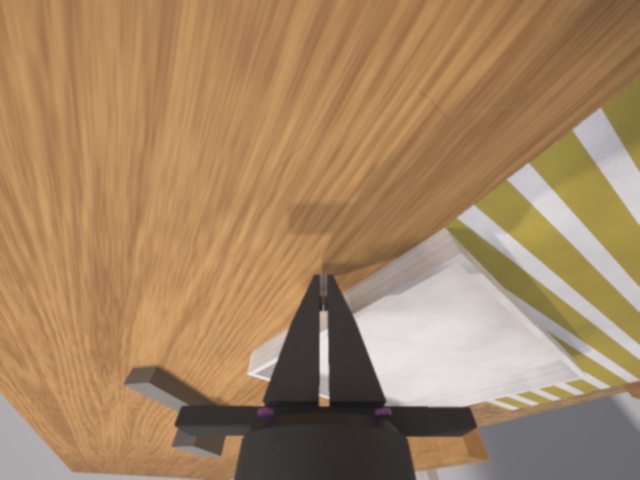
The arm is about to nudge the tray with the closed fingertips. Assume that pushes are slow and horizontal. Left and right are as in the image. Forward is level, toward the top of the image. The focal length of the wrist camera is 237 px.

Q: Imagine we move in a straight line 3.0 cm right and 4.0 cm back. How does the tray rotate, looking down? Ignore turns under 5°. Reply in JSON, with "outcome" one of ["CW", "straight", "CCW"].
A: {"outcome": "straight"}
